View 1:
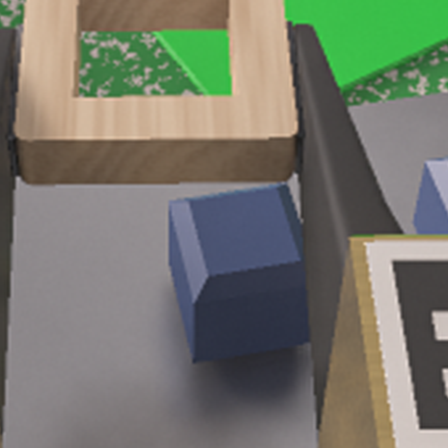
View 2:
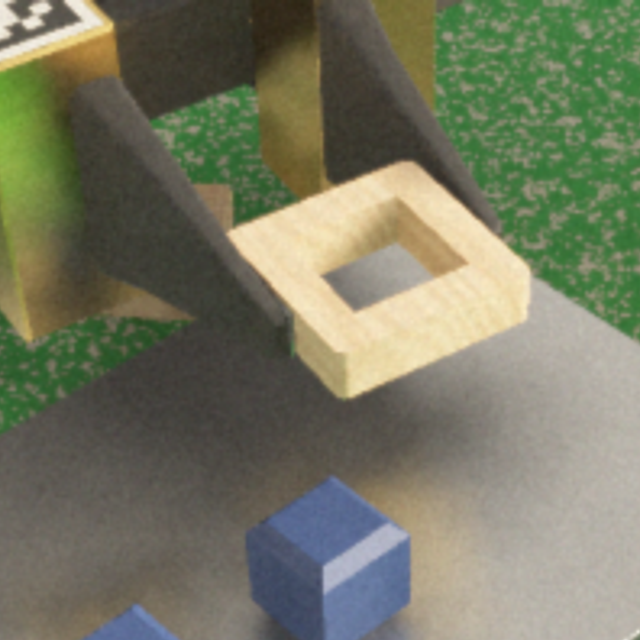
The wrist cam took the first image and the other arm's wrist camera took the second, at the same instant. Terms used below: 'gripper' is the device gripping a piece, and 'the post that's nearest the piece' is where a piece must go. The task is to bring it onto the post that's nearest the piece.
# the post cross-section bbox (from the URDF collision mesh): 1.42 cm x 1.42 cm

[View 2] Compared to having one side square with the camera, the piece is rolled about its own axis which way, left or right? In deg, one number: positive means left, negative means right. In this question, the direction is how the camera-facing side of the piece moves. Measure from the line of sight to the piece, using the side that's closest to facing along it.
-32

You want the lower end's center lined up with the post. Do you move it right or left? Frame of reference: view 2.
left

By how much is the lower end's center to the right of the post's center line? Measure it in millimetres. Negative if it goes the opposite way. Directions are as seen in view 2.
6.8

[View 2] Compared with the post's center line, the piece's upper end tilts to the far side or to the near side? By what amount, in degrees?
0 deg

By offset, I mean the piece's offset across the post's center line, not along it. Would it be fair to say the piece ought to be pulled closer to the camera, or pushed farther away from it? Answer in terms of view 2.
pulled

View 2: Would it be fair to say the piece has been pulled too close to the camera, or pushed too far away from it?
pushed

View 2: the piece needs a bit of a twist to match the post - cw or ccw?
ccw

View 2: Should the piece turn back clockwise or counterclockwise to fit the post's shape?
counterclockwise

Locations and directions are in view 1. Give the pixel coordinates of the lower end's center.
[155, 85]

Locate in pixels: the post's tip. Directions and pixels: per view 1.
[243, 230]

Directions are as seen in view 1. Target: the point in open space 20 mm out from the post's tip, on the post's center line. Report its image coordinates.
[250, 110]

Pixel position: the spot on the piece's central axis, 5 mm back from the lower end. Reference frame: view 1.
[154, 48]

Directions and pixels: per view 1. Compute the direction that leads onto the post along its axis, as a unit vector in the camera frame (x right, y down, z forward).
[0.02, 0.72, 0.69]

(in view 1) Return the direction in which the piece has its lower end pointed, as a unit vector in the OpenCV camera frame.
[0.02, 0.72, 0.69]

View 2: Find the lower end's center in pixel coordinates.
[377, 299]

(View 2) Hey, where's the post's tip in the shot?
[326, 522]

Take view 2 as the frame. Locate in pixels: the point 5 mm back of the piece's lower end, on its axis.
[376, 263]

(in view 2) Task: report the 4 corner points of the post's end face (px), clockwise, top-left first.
[266, 521], [330, 479], [387, 523], [323, 566]

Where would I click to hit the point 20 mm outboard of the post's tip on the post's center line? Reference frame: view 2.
[320, 396]

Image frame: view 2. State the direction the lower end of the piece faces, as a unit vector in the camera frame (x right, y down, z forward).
[0.03, 0.62, 0.79]

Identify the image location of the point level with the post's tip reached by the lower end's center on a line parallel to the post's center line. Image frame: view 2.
[381, 477]

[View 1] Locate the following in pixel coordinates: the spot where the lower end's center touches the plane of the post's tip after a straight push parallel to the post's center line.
[157, 252]

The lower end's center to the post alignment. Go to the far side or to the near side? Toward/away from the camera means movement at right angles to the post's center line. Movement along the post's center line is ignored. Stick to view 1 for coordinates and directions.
far side

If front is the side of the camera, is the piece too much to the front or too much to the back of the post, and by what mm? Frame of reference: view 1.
Too much to the front, 3.5 mm.
